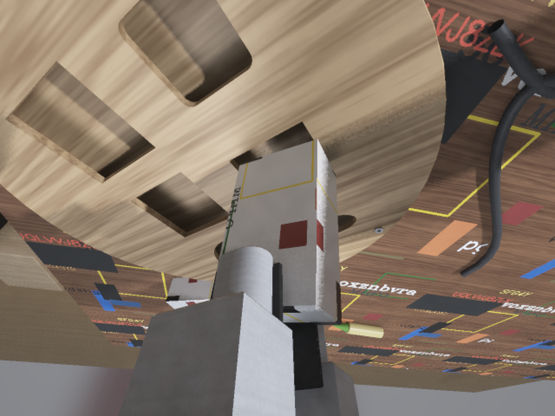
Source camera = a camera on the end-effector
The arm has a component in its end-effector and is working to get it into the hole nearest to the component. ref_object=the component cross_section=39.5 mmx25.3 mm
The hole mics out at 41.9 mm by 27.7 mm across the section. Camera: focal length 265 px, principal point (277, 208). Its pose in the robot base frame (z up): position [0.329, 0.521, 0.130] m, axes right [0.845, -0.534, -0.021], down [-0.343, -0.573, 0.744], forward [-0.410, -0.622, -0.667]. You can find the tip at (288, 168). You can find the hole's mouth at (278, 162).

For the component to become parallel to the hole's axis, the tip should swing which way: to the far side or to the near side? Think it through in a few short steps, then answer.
If it were straight, the component would be seen about 40° from end-on
It's seen about 49° from end-on
Its back end leans 49 - 40 = 9° to the far side, so its tip points to the near side
=> far side
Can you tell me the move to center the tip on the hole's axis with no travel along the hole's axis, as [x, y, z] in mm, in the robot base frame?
[-4.6, 1.8, 0.0]
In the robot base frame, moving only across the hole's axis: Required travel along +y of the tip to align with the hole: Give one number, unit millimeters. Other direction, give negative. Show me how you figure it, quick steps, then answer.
Move right ≈ -4.8 mm, along [0.85, -0.53, 0.00]
Move to the far side ≈ 0.9 mm, along [-0.53, -0.85, 0.00]
y: -4.8 × -0.53 + 0.9 × -0.85 = 1.8 mm
=> 1.8
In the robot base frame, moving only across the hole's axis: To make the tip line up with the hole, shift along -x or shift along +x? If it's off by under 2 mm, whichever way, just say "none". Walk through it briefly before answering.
Move right ≈ -4.8 mm, along [0.85, -0.53, 0.00]
Move to the far side ≈ 0.9 mm, along [-0.53, -0.85, 0.00]
x: -4.8 × 0.85 + 0.9 × -0.53 = -4.6 mm
=> -x
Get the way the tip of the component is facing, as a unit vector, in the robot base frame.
[0.14, 0.10, -0.99]
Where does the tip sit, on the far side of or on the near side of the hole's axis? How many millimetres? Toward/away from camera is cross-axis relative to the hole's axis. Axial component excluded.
0.9 mm to the near side
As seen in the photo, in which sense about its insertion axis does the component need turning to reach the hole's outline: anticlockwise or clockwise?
anticlockwise
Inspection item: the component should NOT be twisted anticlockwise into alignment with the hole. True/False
False
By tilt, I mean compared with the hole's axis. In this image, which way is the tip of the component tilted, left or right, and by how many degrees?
Right, 4 degrees
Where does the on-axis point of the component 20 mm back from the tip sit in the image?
(285, 202)
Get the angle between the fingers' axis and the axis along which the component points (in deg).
13
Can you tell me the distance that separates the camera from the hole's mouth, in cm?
13.5 cm
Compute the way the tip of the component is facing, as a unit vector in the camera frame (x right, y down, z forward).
[0.09, -0.84, 0.54]
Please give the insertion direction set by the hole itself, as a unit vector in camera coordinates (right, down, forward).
[0.02, -0.74, 0.67]
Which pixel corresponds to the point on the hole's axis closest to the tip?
(278, 169)
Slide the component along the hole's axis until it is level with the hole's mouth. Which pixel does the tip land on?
(288, 161)
